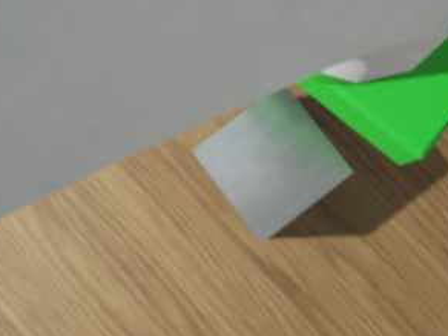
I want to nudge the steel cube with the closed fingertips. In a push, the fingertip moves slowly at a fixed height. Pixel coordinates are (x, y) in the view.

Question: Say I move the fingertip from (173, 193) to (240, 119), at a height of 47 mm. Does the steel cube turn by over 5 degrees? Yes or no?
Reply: Yes
